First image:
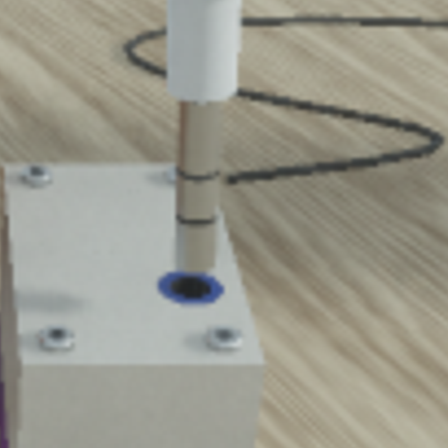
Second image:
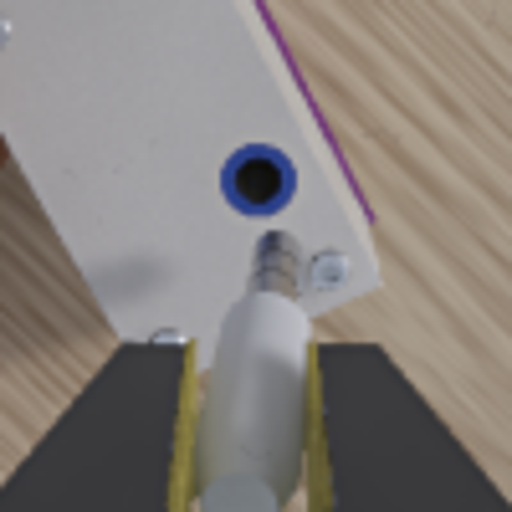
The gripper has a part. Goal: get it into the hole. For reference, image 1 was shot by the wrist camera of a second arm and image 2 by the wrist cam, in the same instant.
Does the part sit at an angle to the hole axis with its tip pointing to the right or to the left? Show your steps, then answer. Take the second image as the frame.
Tip at (278, 250)
50 mm back along its center line: (254, 409)
If it were straight, that would be at (286, 409)
The difference has a component of 31.8 px to the left
At about 10.29 px/mm, that's 31.8 / 10.29 = 3.1 mm
Its rear end leans asin(3.1 / 50) = 4° that way, so its tip points to the right
Answer: right
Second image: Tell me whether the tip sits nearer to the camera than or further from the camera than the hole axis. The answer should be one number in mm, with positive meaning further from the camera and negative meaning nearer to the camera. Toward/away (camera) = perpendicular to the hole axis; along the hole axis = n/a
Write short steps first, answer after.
The second image: tip at (278, 250), hole at (258, 180)
The first image: tip at (194, 268), hole at (190, 287)
Let g be the gap along the axis, d the offset away from the second image's camera, and s the offset to the right in the second image
s ≈ 2.4 mm
In the second image it looks 9.2 mm out along the axis: 0.27 g + 0.96 d - 0.02 s = 9.2
In the first image it looks 3.0 mm out along the axis: 0.85 g - 0.51 d - 0.14 s = 3.0
Solving: g = 8.3 mm, d = 7.3 mm
Answer: 7.3
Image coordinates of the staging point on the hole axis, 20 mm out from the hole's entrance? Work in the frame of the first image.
(201, 176)
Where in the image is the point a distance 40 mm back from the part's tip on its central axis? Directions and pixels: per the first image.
(203, 21)
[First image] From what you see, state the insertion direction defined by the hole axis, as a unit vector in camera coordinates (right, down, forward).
[-0.01, 0.83, 0.55]
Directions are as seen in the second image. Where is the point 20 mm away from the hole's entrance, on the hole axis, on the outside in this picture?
(258, 224)
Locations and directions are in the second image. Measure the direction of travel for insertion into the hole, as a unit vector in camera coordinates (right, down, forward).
[-0.03, -0.18, 0.98]
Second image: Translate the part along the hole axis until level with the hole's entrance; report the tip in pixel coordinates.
(277, 231)
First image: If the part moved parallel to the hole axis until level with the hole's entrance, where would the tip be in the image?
(189, 313)
